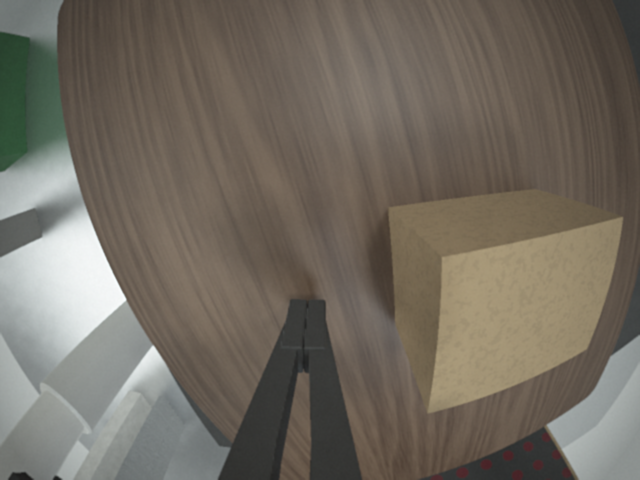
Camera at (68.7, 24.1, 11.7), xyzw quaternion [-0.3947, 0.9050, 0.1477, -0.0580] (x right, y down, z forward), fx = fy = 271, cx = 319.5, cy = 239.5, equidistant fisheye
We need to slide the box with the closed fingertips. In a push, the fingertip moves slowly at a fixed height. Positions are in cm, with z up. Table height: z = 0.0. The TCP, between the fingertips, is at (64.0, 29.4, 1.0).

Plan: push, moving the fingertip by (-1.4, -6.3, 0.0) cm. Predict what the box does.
It slides, and turns clockwise by about 15° (seen from above).

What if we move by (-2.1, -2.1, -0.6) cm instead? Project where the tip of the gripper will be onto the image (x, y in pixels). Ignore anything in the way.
(368, 307)
